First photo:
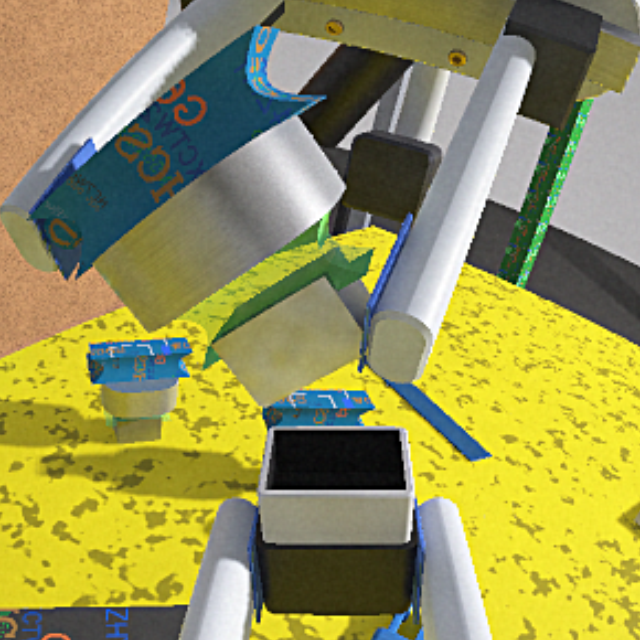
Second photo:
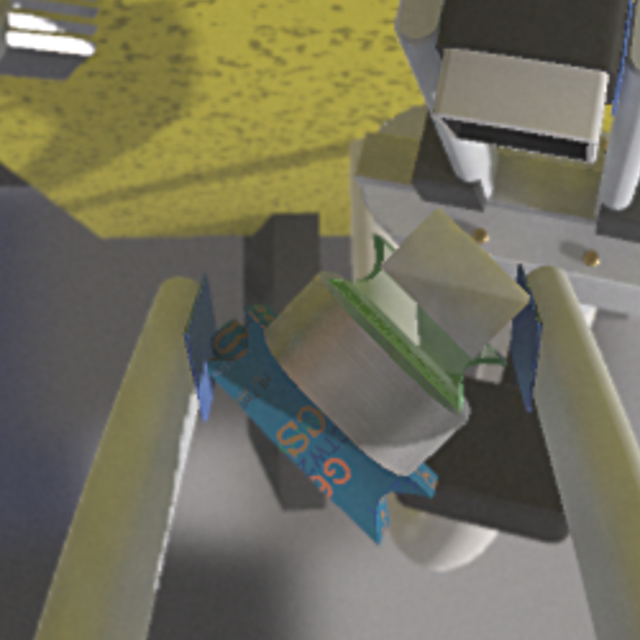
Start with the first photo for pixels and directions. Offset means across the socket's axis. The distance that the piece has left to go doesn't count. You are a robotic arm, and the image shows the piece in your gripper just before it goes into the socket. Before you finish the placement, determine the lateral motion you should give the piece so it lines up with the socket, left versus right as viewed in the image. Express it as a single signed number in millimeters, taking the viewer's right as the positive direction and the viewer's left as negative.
+2 mm

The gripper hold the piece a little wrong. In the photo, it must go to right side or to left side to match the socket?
Right side

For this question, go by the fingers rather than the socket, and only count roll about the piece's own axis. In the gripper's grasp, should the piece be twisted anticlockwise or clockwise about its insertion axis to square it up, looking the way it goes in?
Clockwise

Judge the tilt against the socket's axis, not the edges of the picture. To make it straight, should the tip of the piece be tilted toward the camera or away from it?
The tip should be tilted 7° away from the camera.

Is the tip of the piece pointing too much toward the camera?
Yes

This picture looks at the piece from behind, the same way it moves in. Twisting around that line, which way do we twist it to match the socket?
Counterclockwise.

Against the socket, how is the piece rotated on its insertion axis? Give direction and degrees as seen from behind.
Clockwise 6°

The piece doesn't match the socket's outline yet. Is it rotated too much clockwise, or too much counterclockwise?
It's rotated too much clockwise.

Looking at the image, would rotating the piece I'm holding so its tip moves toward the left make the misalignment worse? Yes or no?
No

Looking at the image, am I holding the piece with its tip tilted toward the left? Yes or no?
No

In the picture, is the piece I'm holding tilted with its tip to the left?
No
